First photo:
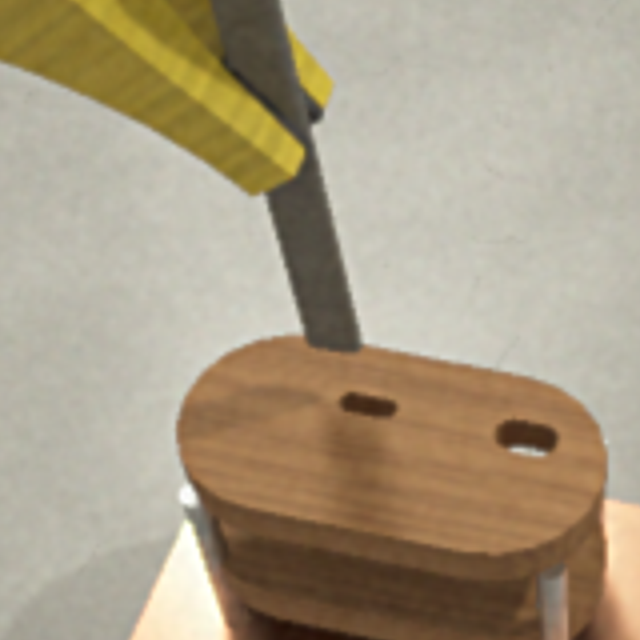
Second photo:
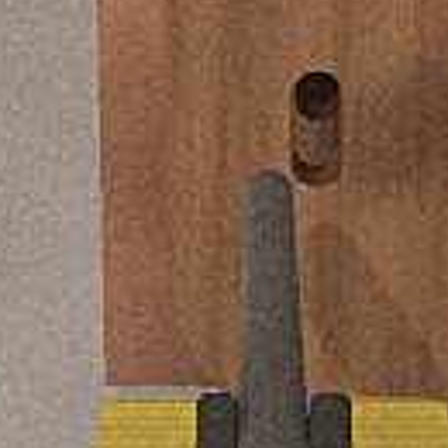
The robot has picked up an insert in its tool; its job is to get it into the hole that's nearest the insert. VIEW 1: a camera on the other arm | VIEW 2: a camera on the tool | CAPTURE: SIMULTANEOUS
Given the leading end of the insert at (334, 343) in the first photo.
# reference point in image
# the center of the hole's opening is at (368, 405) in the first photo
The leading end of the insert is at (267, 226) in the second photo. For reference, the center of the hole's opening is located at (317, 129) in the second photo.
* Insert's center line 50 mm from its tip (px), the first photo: (269, 94)
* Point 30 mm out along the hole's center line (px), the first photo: (344, 271)
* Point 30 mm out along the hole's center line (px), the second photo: (316, 236)
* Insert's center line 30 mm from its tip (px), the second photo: (271, 380)
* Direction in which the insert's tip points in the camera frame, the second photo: [0.00, -0.28, 0.96]
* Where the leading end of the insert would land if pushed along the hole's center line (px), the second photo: (270, 195)
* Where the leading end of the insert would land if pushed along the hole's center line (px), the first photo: (342, 381)
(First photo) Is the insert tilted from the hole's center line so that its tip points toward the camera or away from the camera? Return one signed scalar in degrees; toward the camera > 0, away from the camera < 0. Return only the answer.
-1
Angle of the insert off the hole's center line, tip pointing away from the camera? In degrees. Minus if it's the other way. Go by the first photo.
+1
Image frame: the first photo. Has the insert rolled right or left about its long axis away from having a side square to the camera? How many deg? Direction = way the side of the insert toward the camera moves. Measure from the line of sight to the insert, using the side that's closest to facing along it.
Left, 29 degrees
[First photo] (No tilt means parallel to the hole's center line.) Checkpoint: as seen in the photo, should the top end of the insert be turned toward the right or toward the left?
right
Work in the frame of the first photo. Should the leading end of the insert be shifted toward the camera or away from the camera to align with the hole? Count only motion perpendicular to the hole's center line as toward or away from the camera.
Toward
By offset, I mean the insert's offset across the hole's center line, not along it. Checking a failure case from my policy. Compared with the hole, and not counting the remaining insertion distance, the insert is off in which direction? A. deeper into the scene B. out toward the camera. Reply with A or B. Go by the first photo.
A
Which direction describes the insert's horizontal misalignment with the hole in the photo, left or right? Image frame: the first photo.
Left
